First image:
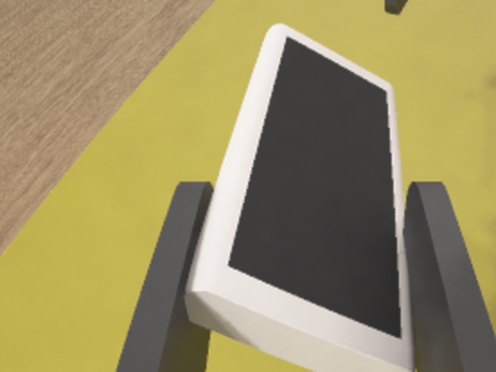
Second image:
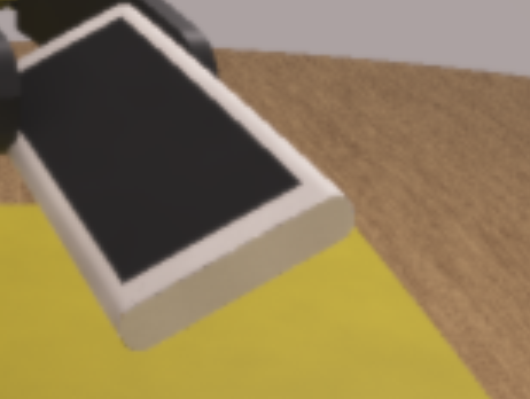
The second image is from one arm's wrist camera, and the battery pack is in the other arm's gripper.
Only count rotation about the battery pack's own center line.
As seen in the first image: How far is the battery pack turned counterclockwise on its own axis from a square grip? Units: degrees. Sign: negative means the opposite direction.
-30
